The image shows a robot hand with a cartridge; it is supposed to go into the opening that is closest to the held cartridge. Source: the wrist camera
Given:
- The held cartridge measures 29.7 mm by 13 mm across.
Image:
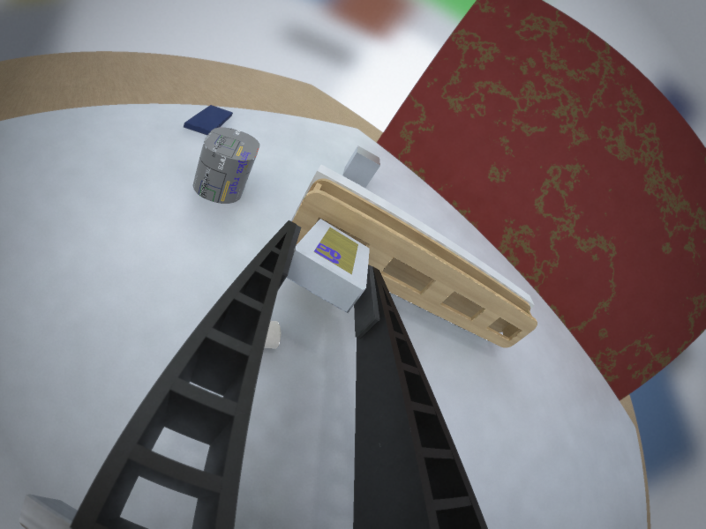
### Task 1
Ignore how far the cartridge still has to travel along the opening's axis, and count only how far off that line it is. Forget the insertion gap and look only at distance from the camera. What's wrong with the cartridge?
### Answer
Too close to the camera.
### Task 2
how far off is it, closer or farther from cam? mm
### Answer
closer, 2.1 mm
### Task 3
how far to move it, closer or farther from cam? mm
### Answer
farther, 2.1 mm
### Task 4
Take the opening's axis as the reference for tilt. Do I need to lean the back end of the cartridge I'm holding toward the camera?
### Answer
No.
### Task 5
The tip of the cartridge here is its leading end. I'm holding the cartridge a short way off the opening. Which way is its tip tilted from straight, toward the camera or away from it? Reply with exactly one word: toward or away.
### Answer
away
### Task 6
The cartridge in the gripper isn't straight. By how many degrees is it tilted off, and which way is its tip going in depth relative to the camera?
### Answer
15.7°, tip away from the camera
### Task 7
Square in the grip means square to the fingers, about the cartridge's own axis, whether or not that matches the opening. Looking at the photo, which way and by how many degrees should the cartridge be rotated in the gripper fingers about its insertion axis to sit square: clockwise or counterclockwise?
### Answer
clockwise, 2.1°
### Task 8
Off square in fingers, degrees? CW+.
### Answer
-2.1°
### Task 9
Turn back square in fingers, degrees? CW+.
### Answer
+2.1°
